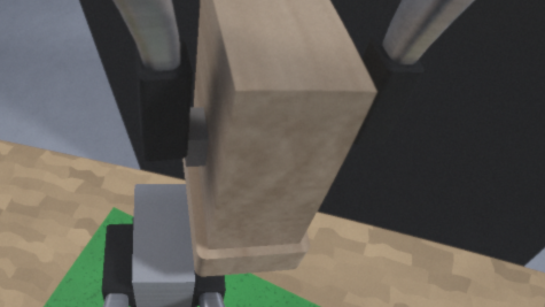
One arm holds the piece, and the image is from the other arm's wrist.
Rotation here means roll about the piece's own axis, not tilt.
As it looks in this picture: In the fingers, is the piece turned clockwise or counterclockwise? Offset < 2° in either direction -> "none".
clockwise

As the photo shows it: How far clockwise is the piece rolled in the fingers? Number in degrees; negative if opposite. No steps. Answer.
+3

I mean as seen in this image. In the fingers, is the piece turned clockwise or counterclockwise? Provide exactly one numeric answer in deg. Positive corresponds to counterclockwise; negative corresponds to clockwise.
-3

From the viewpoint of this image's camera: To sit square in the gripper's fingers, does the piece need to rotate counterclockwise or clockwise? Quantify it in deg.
counterclockwise, 3°
